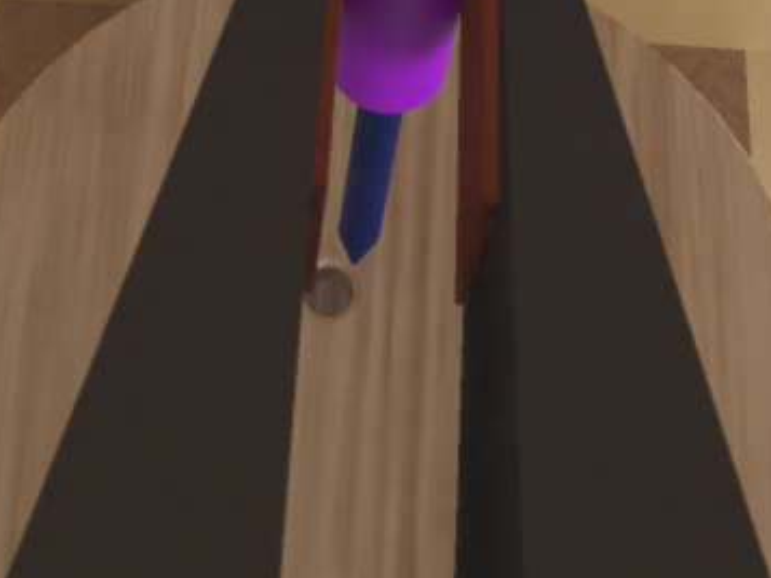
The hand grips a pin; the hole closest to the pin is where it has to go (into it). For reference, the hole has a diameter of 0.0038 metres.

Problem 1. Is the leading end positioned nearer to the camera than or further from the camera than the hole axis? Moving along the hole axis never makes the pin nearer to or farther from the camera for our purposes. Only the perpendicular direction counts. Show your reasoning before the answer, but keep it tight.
Leading end at (353, 262), hole at (328, 290)
Gap along the axis ≈ 0.2 mm
Pushed straight in, it lands at (353, 263)
Its miss has a component of 31.2 px further from the camera
Scale that way ≈ 13.4 px/mm
Offset = 31.2 / 13.4 = 2.3 mm
Answer: further
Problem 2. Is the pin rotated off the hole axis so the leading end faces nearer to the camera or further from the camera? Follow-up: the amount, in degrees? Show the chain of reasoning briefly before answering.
Leading end at (353, 262)
30 mm back along its center line: (394, 26)
If it were straight, that would be at (384, 126)
The difference has a component of 104.4 px further from the camera
At about 15.53 px/mm, that's 104.4 / 15.53 = 6.7 mm
Its back end leans asin(6.7 / 30) = 13° that way, so its leading end points nearer to the camera
Answer: nearer, 13°
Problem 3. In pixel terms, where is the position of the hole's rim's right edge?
(353, 295)
